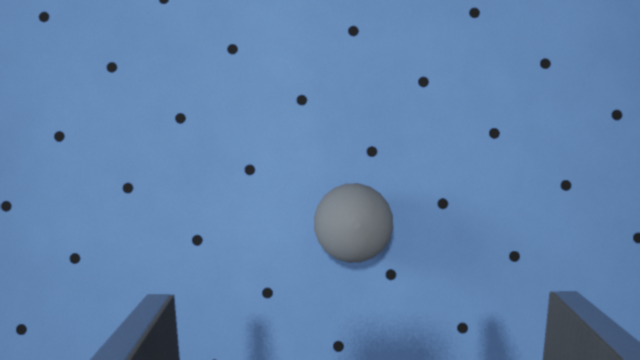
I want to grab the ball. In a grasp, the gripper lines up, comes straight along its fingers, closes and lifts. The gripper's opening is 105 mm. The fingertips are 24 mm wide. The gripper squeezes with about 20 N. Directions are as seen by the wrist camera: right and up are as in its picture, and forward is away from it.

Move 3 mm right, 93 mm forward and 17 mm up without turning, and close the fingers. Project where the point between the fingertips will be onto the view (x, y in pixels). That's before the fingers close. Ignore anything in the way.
(351, 234)

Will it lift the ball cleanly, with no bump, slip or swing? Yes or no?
Yes

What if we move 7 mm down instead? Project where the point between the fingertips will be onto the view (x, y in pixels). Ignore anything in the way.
(360, 355)

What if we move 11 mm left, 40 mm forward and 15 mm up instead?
(320, 255)

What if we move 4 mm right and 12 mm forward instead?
(370, 319)

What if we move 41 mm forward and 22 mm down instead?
(351, 354)

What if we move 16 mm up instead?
(360, 275)
